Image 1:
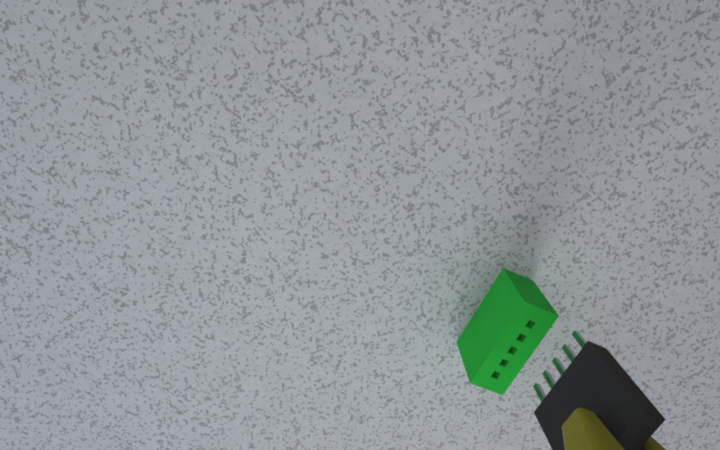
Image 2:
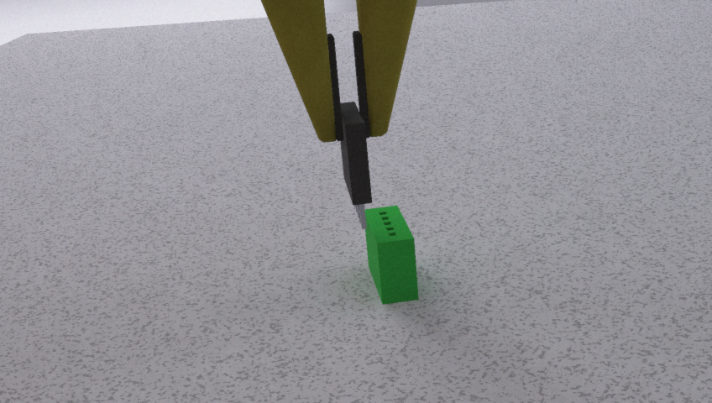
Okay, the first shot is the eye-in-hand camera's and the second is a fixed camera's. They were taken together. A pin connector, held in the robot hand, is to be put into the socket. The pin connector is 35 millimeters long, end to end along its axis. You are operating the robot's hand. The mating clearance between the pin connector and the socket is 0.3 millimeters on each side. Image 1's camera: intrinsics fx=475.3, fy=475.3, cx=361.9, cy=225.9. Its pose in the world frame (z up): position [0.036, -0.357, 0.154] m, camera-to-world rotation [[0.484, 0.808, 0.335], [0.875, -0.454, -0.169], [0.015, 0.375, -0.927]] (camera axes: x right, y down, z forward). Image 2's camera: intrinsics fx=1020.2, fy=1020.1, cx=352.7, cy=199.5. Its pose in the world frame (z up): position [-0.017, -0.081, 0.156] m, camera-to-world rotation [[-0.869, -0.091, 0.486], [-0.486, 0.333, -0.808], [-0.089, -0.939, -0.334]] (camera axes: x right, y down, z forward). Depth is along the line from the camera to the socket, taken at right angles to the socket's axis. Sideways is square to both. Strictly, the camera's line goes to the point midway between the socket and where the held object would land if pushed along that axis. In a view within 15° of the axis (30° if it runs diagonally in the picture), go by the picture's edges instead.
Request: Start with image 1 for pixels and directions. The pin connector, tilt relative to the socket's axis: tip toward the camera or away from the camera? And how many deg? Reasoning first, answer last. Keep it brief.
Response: If it were straight, the pin connector would be seen about 43° from end-on
It's seen about 43° from end-on
Its tail end leans 43 - 43 = 0°
Answer: 0 degrees

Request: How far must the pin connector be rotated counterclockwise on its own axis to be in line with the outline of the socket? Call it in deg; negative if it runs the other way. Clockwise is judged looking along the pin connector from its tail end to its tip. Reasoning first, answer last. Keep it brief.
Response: Across its tip, its midline runs from (535, 387) to (576, 331)
Matched to the socket, that would run from (535, 387) to (576, 330)
So it's rolled about 1° clockwise
Answer: +1
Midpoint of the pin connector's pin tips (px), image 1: (555, 359)
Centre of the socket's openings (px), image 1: (513, 350)
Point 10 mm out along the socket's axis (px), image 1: (524, 372)
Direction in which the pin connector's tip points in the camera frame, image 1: [-0.03, -0.37, 0.93]
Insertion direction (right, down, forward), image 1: [-0.02, -0.37, 0.93]
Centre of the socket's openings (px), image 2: (387, 223)
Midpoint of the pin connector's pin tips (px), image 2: (360, 216)
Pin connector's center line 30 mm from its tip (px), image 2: (351, 128)
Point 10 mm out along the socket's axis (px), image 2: (385, 195)
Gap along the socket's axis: 5.4 mm
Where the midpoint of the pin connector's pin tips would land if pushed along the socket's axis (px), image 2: (361, 232)
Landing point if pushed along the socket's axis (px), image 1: (548, 348)

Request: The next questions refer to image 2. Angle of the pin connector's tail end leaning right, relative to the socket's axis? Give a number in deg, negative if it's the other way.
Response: 0
